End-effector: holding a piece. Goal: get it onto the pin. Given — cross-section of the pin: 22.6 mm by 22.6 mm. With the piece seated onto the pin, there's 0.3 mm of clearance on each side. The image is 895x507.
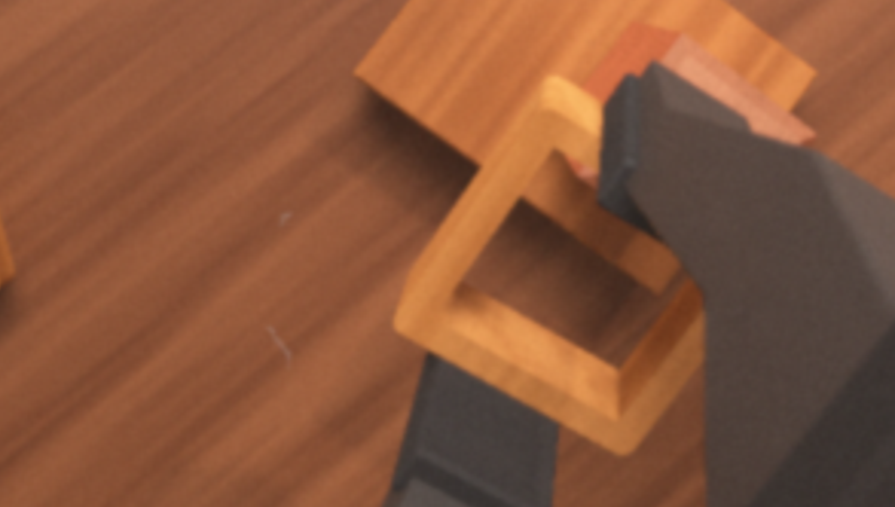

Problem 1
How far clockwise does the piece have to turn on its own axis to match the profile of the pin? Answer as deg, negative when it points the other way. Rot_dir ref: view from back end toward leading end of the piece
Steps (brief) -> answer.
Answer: Across its leading end, its midline runs from [475, 176] to [700, 309]
Matched to the pin, that would run from [481, 169] to [694, 317]
So it's rolled about 4° counterclockwise
Answer: 4
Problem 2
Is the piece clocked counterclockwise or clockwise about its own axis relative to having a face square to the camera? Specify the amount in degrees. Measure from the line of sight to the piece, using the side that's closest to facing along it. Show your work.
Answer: Across its leading end, its midline runs from [475, 176] to [700, 309]
Square to the camera, that would run from [454, 237] to [723, 251]
So it's rolled about 30° clockwise
Answer: clockwise, 30°
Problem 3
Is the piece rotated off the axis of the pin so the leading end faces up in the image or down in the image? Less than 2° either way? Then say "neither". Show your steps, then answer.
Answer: Leading end at [589, 244]
10 mm back along its center line: [586, 291]
If it were straight, that would be at [599, 264]
The difference has a component of 28.3 px down in the image
At about 9.73 px/mm, that's 28.3 / 9.73 = 2.9 mm
Its back end leans asin(2.9 / 10) = 17° that way, so its leading end points up in the image
Answer: up
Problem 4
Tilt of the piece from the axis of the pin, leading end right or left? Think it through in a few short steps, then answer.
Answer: Leading end at [589, 244]
10 mm back along its center line: [586, 291]
If it were straight, that would be at [599, 264]
The difference has a component of 12.2 px left
At about 9.63 px/mm, that's 12.2 / 9.63 = 1.3 mm
Its back end leans asin(1.3 / 10) = 7° that way, so its leading end points right
Answer: right
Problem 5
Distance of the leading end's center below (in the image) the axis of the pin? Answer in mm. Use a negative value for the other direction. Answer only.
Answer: 6.8
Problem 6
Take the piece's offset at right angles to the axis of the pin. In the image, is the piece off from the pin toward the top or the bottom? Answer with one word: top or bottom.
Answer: bottom
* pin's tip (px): [702, 157]
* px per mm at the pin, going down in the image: 7.9
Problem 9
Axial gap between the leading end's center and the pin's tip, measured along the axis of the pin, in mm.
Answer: Can't tell exactly when looking along the axis: roughly 3 to 21 mm. A look from the side would help.
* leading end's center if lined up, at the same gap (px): [732, 178]
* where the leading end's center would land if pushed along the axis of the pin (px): [575, 215]
